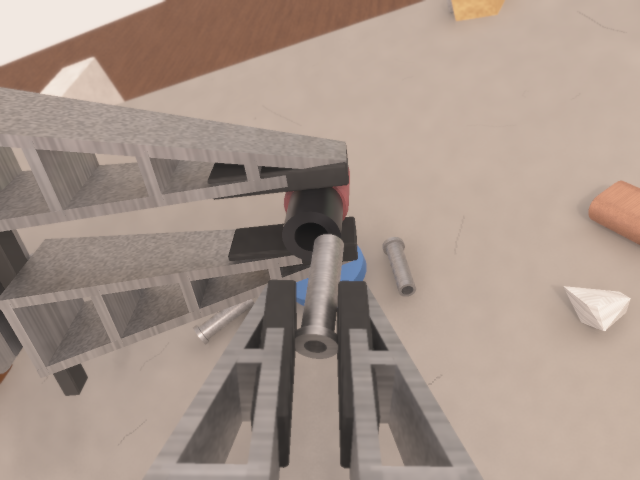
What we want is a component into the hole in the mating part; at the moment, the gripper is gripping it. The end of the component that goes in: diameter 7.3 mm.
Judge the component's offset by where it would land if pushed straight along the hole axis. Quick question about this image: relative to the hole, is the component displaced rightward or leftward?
It's displaced rightward.
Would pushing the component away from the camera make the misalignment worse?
No
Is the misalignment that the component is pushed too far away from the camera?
No
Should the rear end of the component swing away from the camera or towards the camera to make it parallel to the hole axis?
Towards
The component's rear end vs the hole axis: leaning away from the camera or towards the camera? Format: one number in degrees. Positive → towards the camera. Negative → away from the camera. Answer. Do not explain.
-14.2
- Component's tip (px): (329, 244)
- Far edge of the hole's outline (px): (310, 251)
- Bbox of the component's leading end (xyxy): [314, 234, 343, 254]
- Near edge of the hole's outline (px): (313, 222)
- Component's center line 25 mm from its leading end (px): (317, 330)
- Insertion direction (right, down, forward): [0.07, -0.56, 0.83]
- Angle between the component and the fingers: 15.2°
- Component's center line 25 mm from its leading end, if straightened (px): (322, 312)
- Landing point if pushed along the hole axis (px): (329, 237)
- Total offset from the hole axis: 5 mm
